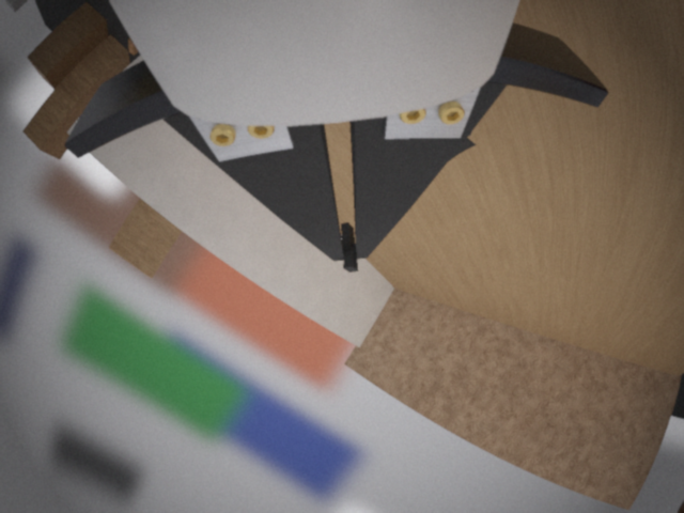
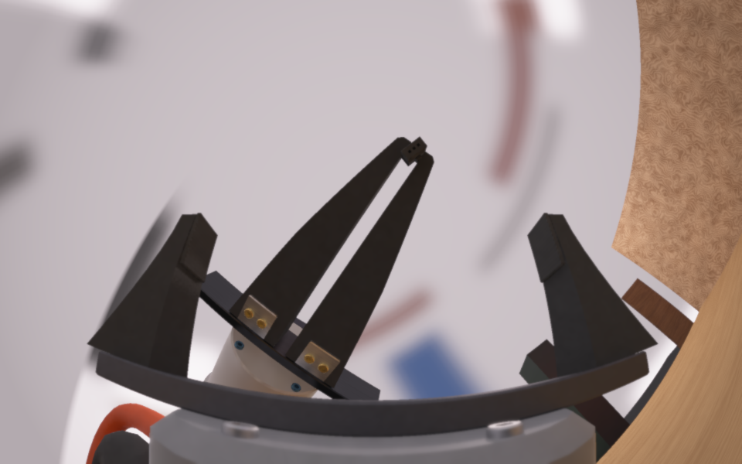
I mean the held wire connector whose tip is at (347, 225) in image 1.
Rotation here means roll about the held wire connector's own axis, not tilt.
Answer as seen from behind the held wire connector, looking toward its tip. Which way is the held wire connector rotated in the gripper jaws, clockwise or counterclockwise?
Counterclockwise
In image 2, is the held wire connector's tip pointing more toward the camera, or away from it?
Toward
